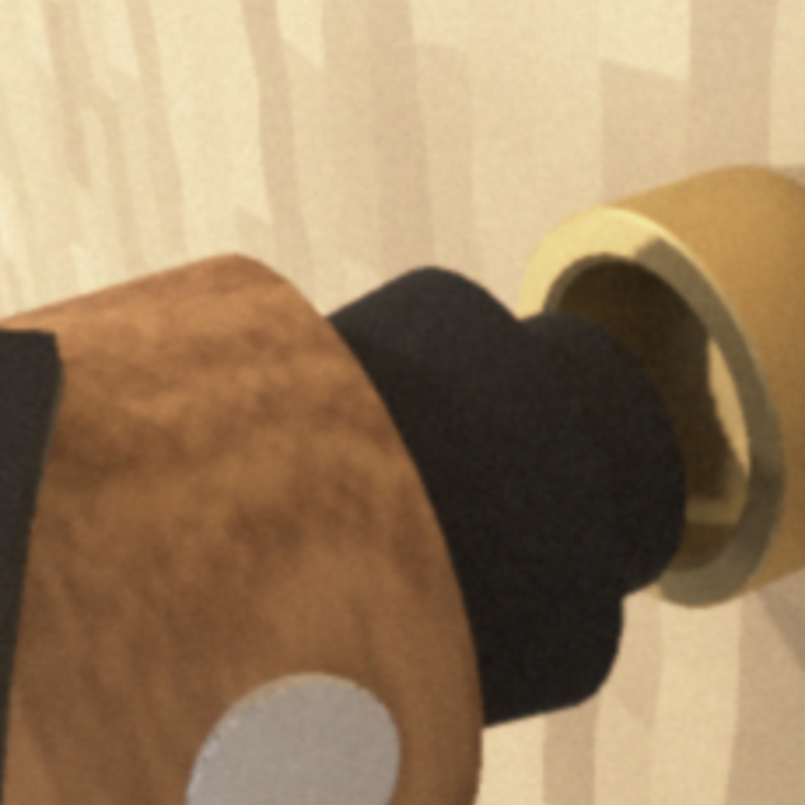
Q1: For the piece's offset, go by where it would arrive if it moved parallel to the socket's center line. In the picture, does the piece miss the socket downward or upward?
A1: It misses downward in the picture.
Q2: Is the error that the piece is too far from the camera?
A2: Yes
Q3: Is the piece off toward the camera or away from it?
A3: away
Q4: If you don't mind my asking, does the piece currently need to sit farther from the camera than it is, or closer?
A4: closer
